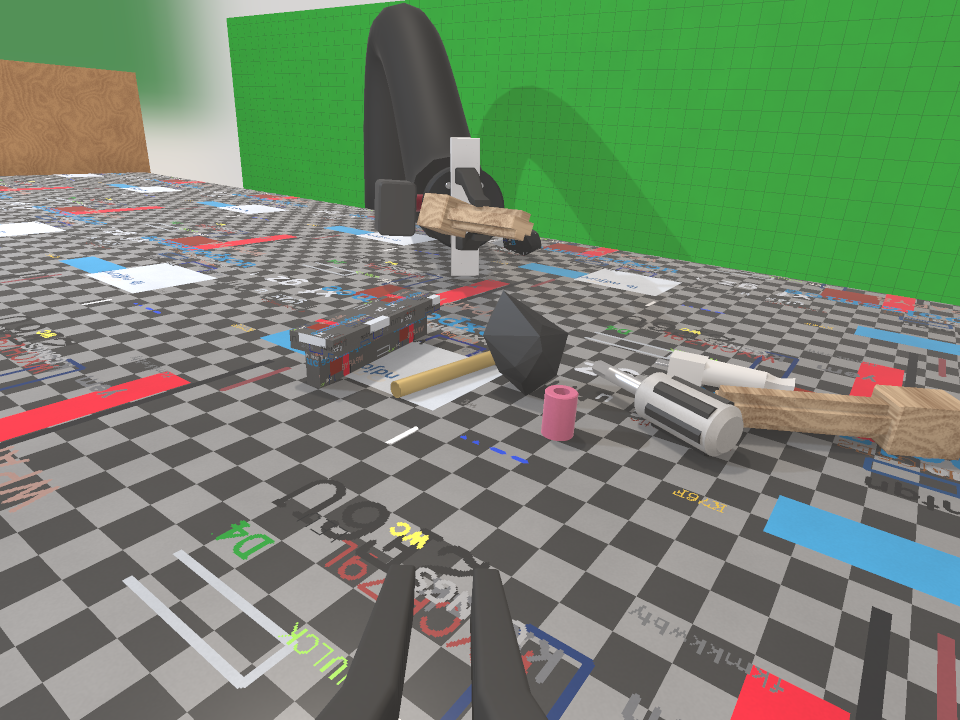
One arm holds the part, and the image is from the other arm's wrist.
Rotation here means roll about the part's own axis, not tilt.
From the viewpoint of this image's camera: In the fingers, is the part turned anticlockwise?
No
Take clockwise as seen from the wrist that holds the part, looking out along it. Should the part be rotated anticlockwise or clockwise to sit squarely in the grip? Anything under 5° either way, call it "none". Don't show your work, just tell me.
Clockwise
